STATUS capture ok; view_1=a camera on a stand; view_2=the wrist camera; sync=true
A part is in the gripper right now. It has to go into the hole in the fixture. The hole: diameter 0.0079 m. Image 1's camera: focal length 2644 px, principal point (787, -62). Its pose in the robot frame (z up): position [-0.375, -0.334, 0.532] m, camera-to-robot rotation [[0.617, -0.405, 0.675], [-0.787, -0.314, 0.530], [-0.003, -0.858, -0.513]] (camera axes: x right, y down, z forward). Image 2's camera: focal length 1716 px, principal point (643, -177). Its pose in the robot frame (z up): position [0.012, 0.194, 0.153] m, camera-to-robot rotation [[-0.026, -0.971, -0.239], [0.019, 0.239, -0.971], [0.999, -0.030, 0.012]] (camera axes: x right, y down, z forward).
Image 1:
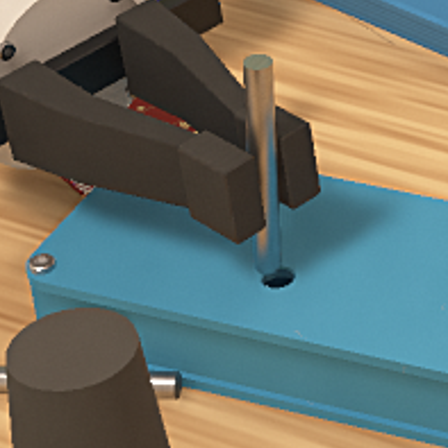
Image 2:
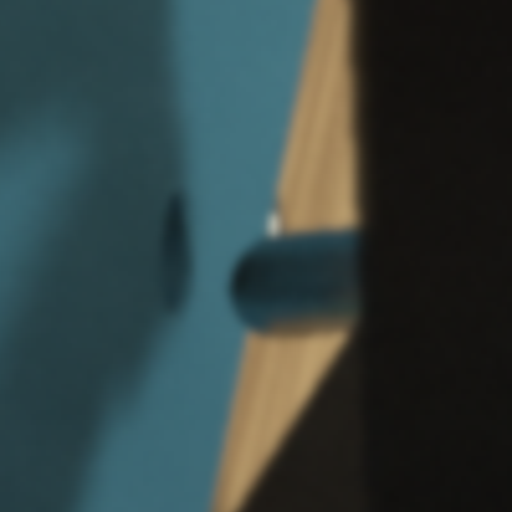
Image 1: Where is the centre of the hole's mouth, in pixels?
(277, 277)
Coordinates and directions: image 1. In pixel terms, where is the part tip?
(267, 272)
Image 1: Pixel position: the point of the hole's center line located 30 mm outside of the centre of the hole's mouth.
(265, 179)
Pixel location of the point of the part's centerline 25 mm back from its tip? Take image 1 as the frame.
(263, 189)
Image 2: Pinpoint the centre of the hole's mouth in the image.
(178, 254)
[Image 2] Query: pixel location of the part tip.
(230, 290)
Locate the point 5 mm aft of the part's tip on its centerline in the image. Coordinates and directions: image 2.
(304, 283)
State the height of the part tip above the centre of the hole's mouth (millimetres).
3.3
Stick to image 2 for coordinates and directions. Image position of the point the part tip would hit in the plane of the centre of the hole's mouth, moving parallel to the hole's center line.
(182, 292)
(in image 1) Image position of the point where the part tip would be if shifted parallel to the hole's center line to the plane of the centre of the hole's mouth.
(269, 282)
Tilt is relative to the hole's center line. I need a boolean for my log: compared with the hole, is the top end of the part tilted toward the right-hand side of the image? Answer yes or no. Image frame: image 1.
yes
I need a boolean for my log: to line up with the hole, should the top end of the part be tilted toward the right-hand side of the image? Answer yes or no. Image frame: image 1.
no
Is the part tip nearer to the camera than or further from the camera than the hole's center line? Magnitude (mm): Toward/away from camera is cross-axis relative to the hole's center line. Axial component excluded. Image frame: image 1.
1.6 mm nearer
